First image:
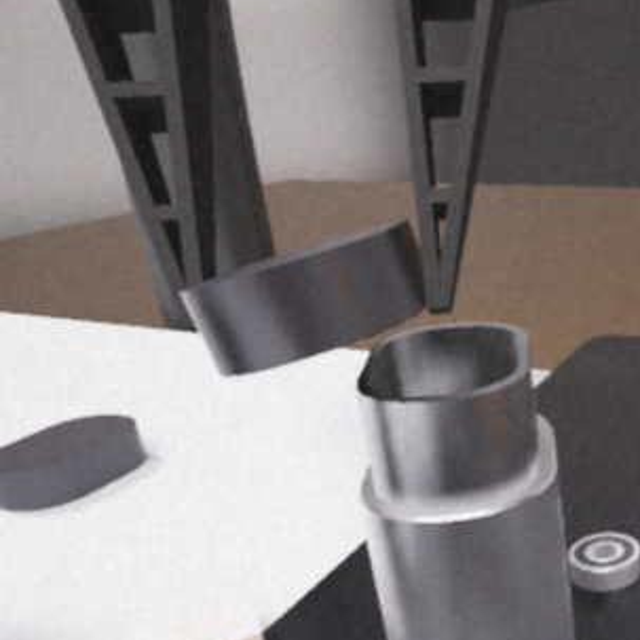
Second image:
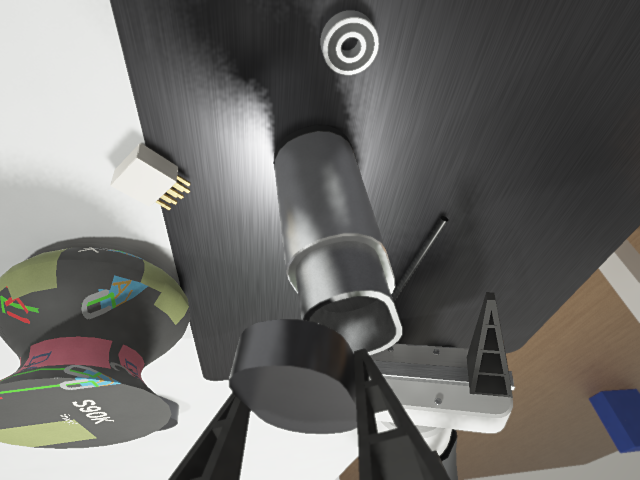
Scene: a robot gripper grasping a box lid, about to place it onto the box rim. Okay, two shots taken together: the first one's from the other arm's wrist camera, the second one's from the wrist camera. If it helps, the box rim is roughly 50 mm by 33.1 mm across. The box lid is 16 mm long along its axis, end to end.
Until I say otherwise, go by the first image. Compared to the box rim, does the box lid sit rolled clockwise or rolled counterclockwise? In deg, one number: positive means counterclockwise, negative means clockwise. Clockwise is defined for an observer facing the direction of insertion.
0
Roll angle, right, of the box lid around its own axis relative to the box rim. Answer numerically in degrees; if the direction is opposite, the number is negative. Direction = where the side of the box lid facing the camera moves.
0
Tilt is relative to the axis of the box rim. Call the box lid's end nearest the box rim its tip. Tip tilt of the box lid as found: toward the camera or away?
As found, the tip is tilted 8° toward the camera.
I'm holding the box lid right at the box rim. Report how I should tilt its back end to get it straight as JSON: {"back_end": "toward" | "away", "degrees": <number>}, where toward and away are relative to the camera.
{"back_end": "toward", "degrees": 8}
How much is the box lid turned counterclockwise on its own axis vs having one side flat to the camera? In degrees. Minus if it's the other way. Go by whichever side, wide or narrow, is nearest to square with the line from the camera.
-15
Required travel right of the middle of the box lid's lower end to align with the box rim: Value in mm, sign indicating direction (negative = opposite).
20.2
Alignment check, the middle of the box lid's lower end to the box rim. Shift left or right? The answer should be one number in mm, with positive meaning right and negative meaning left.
20.2
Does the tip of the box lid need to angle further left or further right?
Further left
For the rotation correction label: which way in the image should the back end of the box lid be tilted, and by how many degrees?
Right, 11°
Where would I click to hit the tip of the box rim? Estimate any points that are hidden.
[446, 357]
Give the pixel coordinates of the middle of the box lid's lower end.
[336, 330]
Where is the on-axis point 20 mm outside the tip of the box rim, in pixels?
[432, 260]
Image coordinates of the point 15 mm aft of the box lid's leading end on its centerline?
[306, 257]
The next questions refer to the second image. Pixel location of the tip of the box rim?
[354, 329]
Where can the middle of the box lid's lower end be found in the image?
[304, 360]
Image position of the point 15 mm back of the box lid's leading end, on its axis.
[298, 401]
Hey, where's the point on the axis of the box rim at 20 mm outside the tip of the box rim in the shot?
[366, 380]
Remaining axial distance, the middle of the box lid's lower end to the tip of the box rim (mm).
7.3 mm
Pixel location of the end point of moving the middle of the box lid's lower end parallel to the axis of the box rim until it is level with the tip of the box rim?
[301, 342]
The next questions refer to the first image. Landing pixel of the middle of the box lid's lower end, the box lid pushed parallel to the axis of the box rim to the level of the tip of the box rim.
[343, 364]
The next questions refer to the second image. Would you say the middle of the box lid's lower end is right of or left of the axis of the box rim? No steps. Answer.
Left
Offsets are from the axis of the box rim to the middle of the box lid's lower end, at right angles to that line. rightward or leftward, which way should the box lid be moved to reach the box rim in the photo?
rightward
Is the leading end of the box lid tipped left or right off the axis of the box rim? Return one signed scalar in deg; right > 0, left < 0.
14
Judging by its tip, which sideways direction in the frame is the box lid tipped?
Right
